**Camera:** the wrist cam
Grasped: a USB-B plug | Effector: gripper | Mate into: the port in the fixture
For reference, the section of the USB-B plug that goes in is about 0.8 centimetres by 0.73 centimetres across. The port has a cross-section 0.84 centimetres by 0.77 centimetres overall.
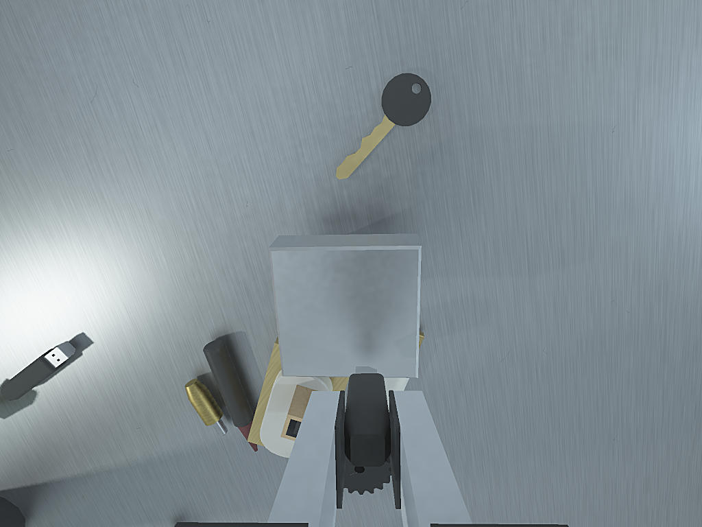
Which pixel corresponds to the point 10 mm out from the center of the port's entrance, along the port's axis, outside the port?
(292, 448)
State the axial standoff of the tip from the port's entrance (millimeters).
9 mm
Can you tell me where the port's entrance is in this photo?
(297, 429)
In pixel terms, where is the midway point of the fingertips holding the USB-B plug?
(367, 424)
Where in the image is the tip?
(366, 377)
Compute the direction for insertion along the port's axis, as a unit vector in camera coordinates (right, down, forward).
[0.07, -0.35, 0.94]
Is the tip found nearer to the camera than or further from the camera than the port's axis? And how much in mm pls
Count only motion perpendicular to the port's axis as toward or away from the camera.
Nearer, 36 mm
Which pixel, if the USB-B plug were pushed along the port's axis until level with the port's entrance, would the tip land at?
(367, 363)
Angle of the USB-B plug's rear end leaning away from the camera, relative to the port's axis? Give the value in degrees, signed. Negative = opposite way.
-16
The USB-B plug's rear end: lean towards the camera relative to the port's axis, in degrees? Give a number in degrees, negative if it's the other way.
16
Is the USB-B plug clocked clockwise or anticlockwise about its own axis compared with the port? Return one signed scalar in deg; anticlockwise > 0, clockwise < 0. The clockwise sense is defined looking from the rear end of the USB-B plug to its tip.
19
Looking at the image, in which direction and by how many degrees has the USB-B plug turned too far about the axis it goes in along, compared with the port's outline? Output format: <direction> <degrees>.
counterclockwise 19
